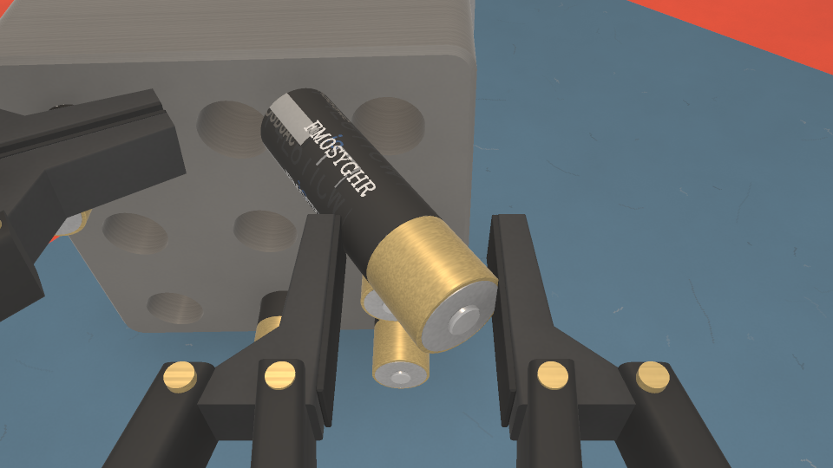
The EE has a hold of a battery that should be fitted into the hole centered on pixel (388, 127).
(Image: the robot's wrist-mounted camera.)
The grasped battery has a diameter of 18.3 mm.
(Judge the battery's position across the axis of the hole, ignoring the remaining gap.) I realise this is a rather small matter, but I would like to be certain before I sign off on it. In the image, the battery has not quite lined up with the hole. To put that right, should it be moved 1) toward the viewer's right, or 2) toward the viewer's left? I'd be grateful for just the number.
1
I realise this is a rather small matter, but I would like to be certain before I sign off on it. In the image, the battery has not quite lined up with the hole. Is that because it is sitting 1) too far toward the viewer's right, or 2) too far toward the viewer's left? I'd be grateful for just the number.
2
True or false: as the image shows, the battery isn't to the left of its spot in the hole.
False
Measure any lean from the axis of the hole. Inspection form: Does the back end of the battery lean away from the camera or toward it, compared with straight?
The back end leans 8° toward the camera.
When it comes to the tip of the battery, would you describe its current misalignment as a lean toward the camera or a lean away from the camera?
Away
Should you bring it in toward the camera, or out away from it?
Out away from it
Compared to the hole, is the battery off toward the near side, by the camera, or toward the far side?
Toward the near side, 7.9 mm.
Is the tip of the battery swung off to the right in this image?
No.
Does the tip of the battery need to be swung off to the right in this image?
Yes.
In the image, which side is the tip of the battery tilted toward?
Left
